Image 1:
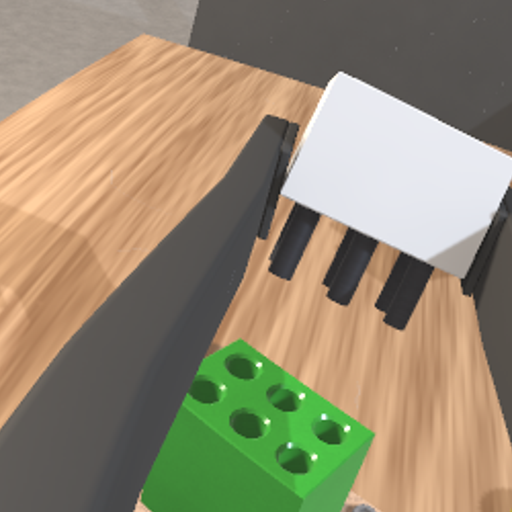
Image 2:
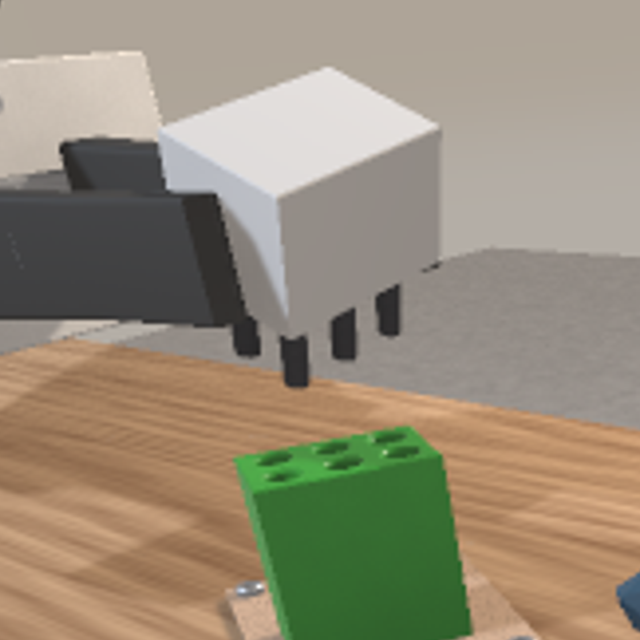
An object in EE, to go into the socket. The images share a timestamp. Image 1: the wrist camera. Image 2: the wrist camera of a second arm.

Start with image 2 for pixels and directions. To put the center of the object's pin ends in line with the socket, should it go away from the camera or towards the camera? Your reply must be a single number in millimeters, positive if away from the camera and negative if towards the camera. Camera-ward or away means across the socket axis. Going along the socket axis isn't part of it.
+12

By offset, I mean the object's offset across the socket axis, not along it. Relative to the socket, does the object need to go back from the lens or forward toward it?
Back from the lens, 12 mm.

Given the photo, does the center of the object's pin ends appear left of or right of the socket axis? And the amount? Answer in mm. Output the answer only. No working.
Right, 2 mm

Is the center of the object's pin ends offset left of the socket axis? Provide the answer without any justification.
No

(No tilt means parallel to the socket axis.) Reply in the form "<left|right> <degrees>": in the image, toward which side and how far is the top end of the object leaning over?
right 7

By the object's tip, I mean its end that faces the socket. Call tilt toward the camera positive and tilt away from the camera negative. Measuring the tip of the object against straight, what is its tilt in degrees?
-23°

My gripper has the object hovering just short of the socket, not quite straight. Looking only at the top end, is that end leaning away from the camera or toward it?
Toward the camera.

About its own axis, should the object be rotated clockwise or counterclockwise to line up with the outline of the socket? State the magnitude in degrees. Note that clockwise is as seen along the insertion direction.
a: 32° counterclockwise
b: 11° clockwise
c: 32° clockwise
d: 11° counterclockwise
c

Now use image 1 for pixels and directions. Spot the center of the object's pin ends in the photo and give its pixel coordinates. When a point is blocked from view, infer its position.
[334, 294]

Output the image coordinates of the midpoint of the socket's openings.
[268, 410]

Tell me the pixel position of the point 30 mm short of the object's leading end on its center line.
[400, 156]

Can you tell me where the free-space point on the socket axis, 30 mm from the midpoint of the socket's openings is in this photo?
[304, 294]

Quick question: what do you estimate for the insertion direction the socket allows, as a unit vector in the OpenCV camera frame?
[-0.31, 0.85, 0.42]

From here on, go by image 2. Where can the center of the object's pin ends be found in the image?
[320, 339]

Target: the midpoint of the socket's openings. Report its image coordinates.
[336, 455]

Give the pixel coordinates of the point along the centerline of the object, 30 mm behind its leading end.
[308, 179]

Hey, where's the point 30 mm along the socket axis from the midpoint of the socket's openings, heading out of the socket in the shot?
[301, 300]

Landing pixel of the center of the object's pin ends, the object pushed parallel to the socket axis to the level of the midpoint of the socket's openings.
[349, 471]

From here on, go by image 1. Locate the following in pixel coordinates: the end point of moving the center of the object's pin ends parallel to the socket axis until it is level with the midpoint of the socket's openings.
[303, 384]
